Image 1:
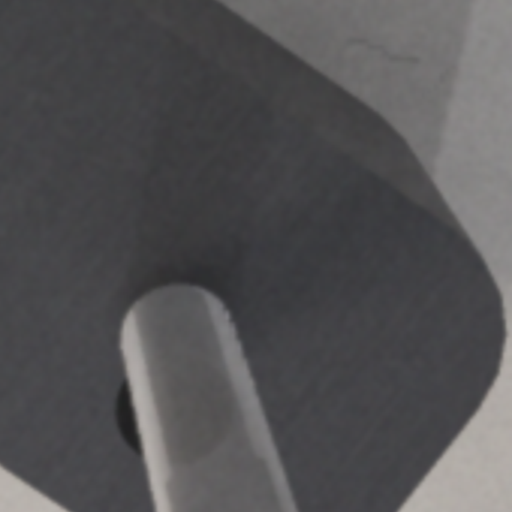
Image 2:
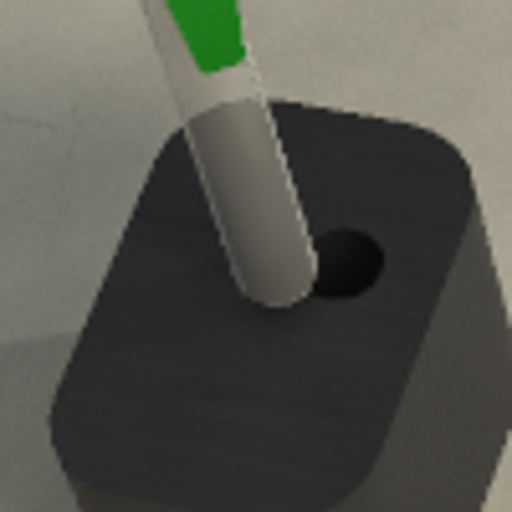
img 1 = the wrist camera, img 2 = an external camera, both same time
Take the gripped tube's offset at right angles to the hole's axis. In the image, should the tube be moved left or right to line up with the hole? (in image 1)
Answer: Left

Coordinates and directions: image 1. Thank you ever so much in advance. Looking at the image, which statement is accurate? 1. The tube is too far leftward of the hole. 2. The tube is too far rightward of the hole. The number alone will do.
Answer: 2

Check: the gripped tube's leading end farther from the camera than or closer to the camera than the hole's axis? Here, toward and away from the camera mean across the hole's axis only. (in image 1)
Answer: closer

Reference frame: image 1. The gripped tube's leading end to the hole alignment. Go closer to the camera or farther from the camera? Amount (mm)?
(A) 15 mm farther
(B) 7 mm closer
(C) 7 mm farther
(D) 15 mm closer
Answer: C
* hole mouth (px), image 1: (174, 409)
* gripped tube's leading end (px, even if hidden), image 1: (177, 334)
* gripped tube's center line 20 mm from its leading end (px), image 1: (199, 416)
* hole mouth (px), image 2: (340, 264)
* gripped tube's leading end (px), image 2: (278, 276)
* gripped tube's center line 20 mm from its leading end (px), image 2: (245, 175)
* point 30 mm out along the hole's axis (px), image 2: (293, 110)
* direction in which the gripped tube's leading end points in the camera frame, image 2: [0.03, 0.52, 0.85]
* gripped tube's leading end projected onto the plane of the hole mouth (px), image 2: (281, 284)
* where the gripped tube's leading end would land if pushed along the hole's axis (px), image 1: (175, 328)
